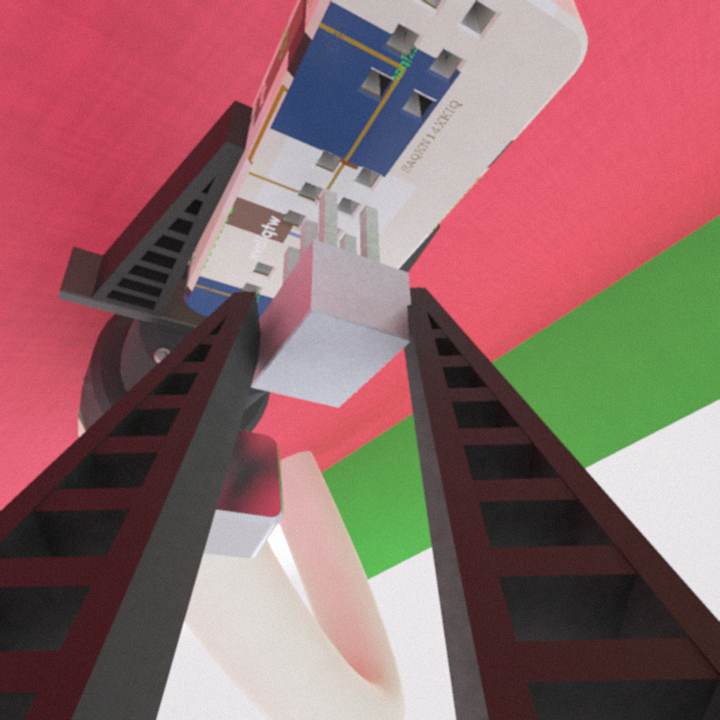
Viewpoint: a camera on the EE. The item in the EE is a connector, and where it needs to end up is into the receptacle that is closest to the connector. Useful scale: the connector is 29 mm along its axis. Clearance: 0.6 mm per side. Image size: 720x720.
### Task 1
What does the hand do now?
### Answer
It's lined up and straight, so slide it straight in.

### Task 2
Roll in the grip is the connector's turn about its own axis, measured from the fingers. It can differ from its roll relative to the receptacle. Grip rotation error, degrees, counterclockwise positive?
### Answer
-29.7°

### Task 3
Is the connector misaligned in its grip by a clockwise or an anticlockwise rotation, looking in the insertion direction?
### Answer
Clockwise
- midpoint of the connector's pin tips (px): [329, 232]
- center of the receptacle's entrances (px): [329, 200]
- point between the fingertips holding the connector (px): [331, 317]
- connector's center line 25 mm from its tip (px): [327, 343]
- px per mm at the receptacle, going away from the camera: 3.9
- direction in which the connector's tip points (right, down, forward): [-0.02, -0.85, 0.53]
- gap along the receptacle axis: 0.009 m
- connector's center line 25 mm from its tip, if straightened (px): [327, 343]
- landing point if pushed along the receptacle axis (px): [329, 200]
